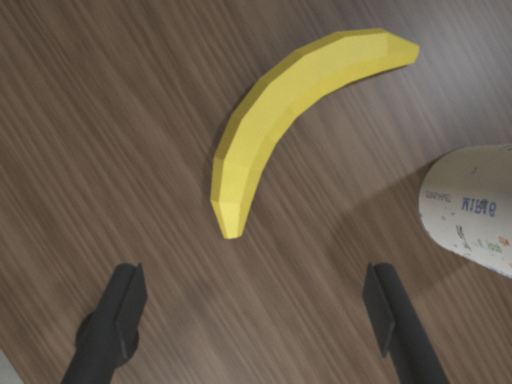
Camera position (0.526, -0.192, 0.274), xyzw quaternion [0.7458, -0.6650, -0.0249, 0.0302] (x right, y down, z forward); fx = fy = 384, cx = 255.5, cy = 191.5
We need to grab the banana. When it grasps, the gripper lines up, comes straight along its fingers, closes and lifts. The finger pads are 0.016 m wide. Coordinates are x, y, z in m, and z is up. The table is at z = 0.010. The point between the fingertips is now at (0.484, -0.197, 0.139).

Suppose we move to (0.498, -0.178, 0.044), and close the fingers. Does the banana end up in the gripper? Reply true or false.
false

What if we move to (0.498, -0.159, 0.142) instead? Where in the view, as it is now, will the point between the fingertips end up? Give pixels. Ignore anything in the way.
(152, 231)

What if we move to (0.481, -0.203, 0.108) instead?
(267, 267)

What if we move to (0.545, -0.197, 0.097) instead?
(270, 122)
